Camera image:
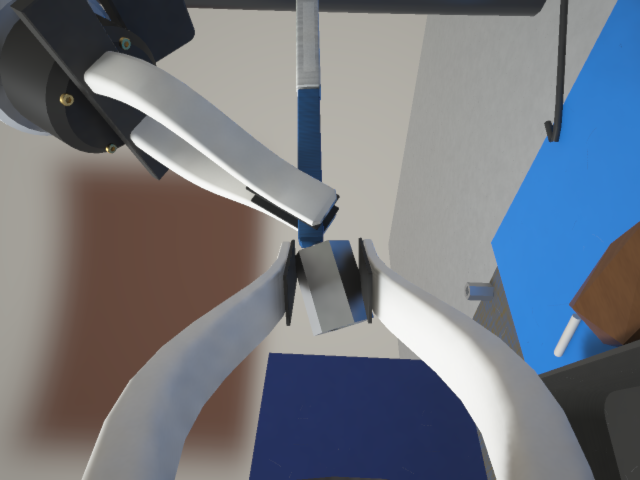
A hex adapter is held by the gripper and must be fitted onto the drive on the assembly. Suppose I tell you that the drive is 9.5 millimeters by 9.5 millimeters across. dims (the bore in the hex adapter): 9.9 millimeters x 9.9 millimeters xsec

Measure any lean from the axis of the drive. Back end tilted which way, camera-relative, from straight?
Away from the camera.
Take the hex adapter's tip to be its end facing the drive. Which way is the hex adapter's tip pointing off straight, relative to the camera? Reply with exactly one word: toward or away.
toward
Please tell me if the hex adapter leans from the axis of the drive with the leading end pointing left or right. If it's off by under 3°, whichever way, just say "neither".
Left
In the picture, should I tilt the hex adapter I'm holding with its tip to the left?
No
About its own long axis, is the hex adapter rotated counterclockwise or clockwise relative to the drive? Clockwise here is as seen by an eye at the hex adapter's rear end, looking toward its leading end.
Counterclockwise
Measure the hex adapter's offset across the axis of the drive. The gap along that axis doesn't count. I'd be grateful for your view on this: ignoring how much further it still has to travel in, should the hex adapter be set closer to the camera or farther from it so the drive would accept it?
farther
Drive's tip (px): (311, 244)
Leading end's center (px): (320, 249)
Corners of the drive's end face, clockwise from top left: (300, 241), (321, 240), (321, 247), (301, 248)
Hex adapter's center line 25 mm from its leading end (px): (339, 315)
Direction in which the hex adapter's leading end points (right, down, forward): [-0.28, -0.92, 0.26]
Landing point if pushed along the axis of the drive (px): (319, 241)
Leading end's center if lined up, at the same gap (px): (311, 252)
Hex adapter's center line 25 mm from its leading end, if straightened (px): (321, 317)
